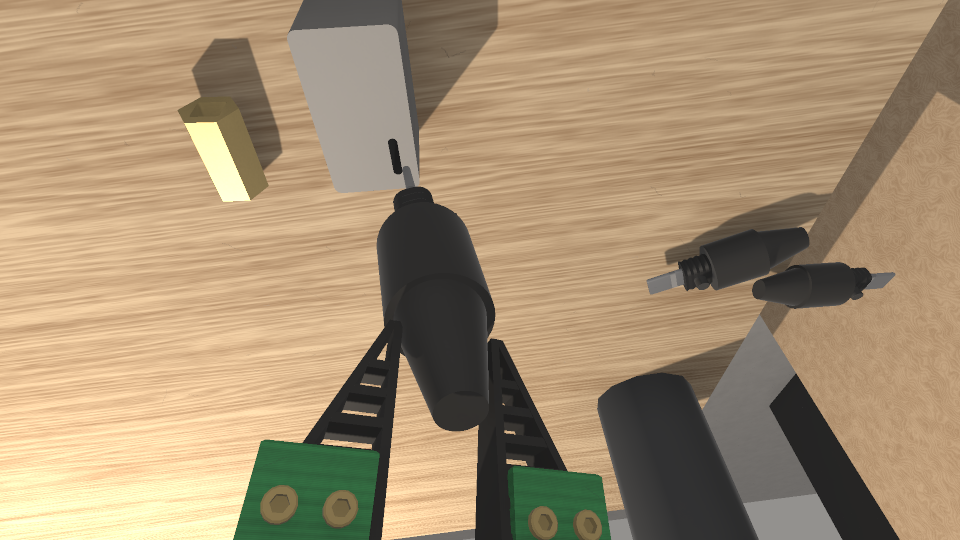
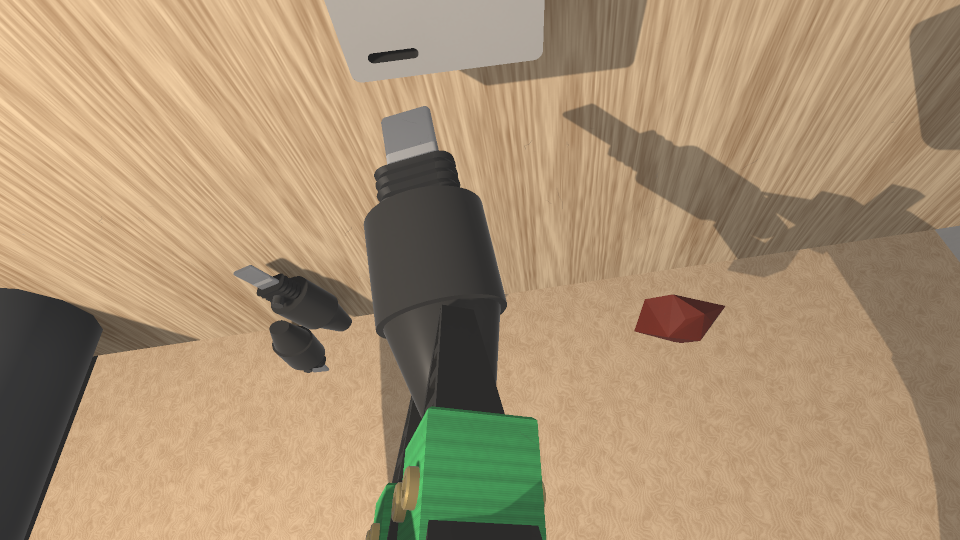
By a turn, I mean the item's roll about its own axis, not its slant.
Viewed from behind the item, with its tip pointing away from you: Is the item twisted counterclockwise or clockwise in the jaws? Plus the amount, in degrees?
Counterclockwise, 29°

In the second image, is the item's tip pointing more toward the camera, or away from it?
Away
